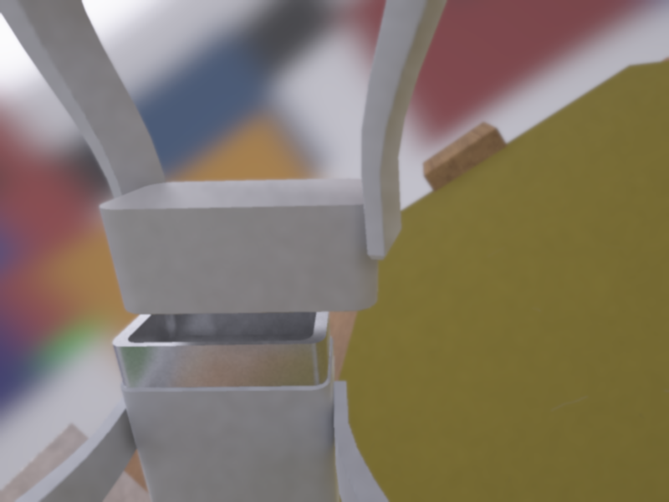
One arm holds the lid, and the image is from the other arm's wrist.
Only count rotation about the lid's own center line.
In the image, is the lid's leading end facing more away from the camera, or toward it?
away

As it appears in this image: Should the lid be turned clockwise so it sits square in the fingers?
yes

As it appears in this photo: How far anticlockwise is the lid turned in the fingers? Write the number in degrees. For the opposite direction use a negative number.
+22

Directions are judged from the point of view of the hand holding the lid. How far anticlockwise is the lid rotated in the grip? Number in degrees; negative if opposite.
+22

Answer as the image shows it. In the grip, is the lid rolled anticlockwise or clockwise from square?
anticlockwise
